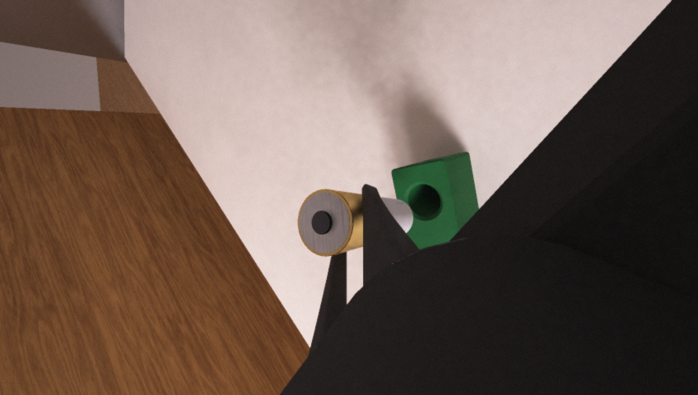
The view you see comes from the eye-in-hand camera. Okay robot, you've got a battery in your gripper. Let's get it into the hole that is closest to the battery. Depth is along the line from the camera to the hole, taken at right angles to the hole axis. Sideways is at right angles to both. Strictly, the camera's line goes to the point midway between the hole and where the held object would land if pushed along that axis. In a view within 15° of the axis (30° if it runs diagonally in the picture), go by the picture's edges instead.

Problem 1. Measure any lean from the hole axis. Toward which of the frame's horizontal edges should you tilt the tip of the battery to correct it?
Toward the top edge

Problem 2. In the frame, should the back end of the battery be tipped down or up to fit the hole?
down

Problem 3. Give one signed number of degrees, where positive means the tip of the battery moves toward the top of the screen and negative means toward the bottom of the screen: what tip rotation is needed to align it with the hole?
8

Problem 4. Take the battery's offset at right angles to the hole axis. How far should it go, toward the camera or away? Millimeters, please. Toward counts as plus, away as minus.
+6.1 mm

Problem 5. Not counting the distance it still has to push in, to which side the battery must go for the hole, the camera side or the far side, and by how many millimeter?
To the camera side, 6.1 mm.

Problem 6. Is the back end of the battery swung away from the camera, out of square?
No
